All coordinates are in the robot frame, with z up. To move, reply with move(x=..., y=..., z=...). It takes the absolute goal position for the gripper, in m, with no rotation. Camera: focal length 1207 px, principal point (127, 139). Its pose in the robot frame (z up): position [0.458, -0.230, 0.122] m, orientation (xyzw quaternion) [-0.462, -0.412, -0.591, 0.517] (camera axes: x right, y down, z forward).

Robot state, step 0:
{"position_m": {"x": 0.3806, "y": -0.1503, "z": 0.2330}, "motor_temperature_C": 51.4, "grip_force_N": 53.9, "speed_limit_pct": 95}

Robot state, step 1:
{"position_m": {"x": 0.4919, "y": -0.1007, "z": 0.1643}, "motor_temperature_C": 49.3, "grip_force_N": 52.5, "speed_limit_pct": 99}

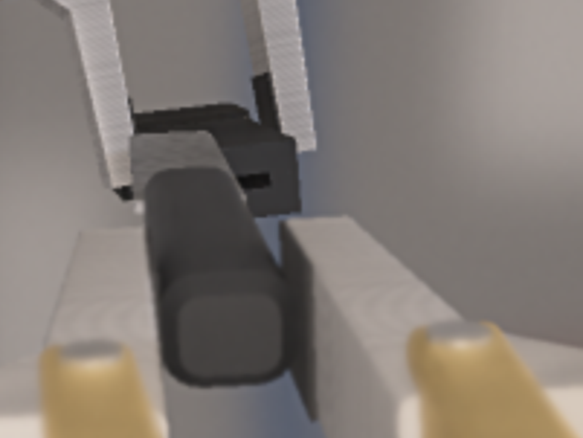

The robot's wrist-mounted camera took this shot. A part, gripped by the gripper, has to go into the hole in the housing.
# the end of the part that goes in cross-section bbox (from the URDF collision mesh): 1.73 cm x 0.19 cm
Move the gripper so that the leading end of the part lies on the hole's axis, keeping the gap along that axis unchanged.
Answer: move(x=0.5028, y=-0.1018, z=0.1787)
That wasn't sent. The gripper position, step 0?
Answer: {"x": 0.3806, "y": -0.1503, "z": 0.2330}
